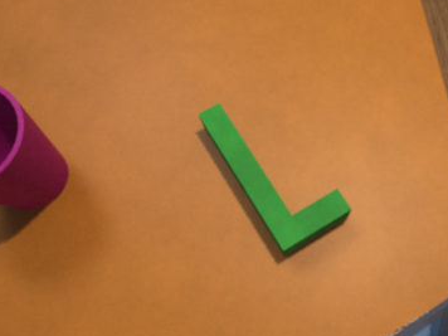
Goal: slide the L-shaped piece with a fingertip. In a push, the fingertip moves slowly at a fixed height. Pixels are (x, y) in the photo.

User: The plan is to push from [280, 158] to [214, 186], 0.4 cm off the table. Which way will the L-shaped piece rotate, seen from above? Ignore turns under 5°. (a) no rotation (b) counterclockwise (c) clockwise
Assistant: b
